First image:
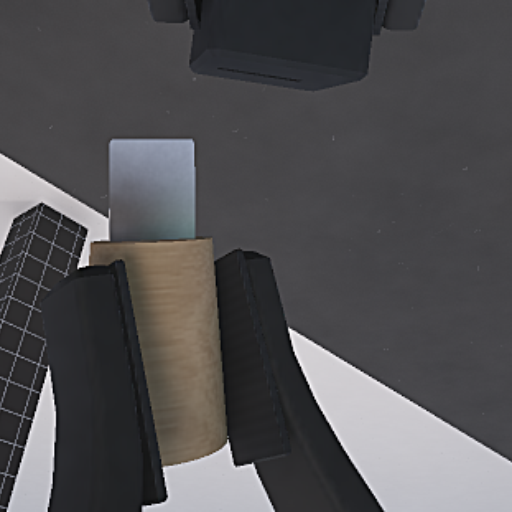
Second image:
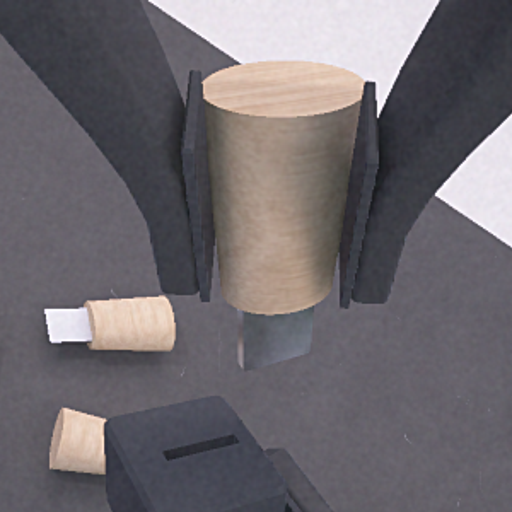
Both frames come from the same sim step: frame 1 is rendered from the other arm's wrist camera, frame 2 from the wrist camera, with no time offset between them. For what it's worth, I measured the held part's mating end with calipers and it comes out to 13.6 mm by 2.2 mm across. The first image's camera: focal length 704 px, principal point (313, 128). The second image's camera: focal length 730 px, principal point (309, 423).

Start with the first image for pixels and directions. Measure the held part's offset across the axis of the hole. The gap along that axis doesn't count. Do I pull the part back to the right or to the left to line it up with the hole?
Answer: right

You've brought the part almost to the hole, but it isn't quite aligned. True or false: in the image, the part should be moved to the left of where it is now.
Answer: False

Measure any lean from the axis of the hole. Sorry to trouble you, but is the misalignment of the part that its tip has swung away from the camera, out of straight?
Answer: Yes

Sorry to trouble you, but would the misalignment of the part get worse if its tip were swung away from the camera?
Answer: Yes

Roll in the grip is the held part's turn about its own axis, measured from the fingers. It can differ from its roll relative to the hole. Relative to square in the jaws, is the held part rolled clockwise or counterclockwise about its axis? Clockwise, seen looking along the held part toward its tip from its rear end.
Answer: Counterclockwise

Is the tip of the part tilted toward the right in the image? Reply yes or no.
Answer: no

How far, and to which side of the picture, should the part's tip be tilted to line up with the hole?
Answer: 8.1° to the right

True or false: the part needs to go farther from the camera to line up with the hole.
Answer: False

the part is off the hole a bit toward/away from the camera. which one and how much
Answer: away, 2.6 mm
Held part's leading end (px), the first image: (152, 140)
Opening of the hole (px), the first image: (260, 74)
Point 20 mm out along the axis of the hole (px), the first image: (244, 195)
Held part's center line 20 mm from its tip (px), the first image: (152, 263)
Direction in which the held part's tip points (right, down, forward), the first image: [-0.03, -1.00, 0.09]
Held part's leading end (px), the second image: (274, 358)
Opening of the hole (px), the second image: (201, 447)
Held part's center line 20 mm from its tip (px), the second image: (278, 266)
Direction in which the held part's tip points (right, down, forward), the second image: [-0.06, 0.70, 0.72]
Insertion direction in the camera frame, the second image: [-0.14, 0.78, 0.61]
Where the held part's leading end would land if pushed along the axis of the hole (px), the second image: (267, 414)
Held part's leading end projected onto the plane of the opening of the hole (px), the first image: (162, 62)

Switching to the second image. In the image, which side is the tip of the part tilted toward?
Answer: Right

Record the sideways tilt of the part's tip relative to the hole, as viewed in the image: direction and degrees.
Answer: Right, 4.3°
